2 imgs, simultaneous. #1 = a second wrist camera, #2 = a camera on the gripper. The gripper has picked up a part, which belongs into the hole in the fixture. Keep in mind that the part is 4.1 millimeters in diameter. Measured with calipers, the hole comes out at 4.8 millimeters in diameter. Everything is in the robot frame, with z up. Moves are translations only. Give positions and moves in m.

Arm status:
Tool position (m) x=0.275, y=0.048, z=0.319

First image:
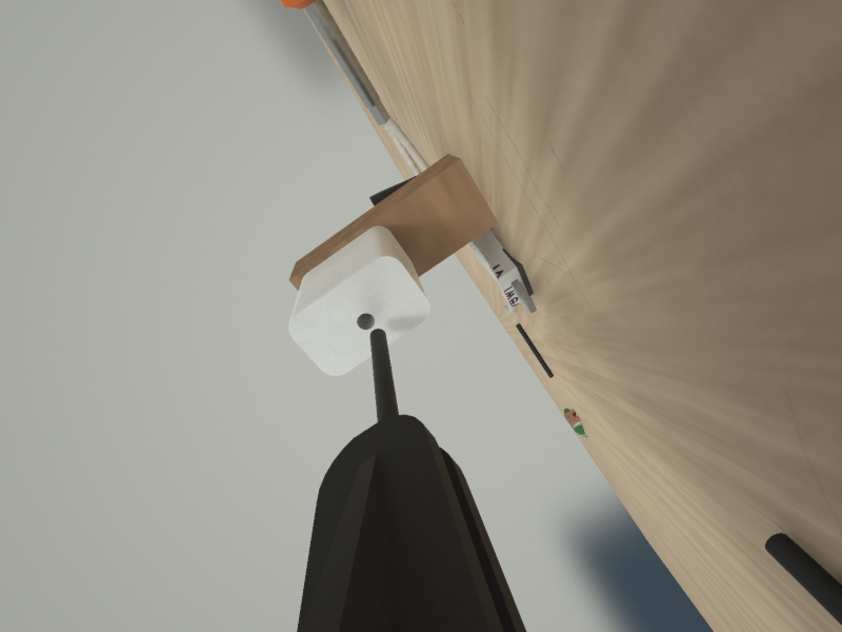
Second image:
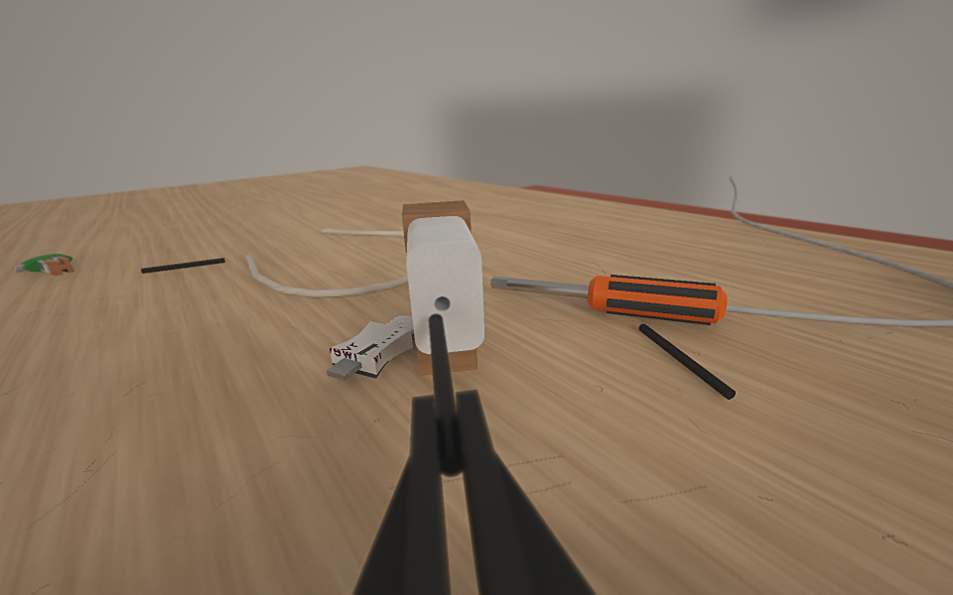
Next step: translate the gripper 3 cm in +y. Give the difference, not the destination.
x=0.000, y=0.030, z=0.000
